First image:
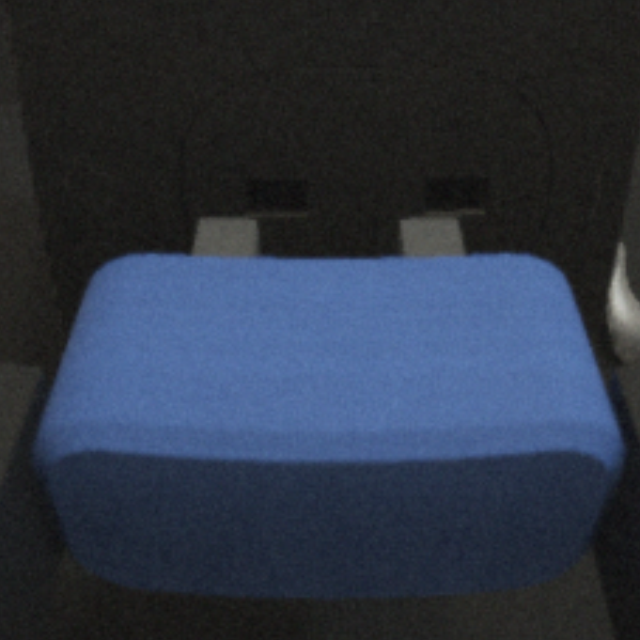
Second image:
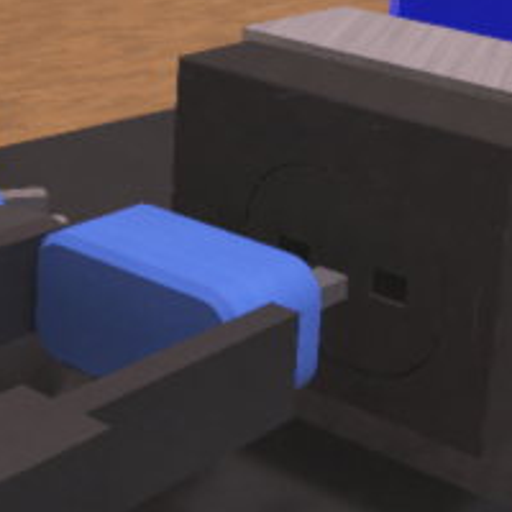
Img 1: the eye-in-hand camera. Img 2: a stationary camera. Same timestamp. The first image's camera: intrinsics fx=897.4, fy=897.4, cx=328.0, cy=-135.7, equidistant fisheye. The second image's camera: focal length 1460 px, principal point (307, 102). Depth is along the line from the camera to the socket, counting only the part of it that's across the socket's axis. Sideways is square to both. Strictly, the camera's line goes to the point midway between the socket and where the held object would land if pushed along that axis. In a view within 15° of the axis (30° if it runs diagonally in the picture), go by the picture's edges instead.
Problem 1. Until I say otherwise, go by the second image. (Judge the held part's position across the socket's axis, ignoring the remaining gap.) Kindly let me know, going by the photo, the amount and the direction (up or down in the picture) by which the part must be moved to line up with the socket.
Down, 4.8 mm
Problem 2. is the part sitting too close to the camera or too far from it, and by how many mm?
too far from the camera, 2.4 mm
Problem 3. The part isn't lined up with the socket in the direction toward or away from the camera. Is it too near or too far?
Too far
